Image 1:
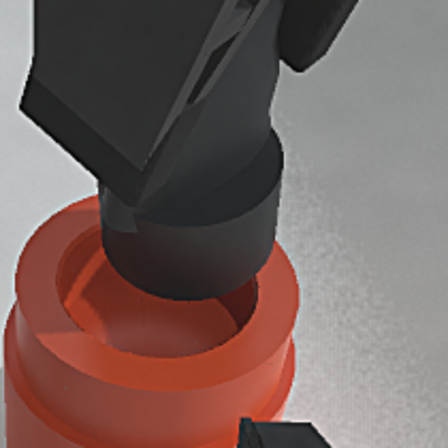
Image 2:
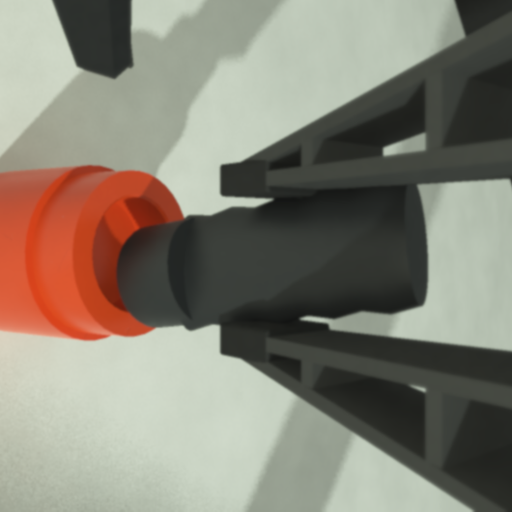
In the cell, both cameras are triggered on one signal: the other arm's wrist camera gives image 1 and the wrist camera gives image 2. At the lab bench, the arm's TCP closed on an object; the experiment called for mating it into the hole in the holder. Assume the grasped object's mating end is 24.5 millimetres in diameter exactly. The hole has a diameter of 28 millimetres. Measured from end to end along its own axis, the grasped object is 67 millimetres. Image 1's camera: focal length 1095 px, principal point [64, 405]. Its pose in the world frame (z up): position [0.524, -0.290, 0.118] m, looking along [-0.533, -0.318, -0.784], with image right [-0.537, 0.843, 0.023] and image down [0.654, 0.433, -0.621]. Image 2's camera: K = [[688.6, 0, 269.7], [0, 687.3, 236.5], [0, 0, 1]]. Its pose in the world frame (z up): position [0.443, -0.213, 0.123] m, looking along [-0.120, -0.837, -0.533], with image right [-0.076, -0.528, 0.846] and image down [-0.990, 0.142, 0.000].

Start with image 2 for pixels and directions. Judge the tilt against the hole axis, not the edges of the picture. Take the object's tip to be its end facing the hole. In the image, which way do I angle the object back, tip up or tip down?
Tip up
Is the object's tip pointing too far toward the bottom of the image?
Yes
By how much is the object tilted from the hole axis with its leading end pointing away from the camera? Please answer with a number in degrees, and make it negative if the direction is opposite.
-1
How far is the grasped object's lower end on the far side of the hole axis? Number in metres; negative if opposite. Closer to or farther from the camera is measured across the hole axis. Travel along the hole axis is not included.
-0.0002
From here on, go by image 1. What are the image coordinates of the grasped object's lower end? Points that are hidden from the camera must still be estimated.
[187, 237]
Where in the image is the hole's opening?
[157, 281]
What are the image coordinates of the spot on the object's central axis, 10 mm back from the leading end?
[188, 187]
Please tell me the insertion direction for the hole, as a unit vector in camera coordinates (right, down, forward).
[-0.02, 0.62, 0.78]
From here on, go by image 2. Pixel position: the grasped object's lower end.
[150, 277]
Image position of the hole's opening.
[136, 253]
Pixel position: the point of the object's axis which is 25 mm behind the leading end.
[236, 265]
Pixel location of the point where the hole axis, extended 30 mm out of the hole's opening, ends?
[237, 255]
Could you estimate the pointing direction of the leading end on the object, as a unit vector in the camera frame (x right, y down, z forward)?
[-0.85, 0.13, 0.51]
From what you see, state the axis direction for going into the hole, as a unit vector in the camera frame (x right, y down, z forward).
[-0.85, 0.00, 0.53]
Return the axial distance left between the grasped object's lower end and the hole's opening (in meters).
0.0050
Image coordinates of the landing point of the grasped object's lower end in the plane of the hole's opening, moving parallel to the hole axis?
[135, 276]
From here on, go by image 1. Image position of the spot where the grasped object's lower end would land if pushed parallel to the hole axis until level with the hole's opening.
[183, 262]
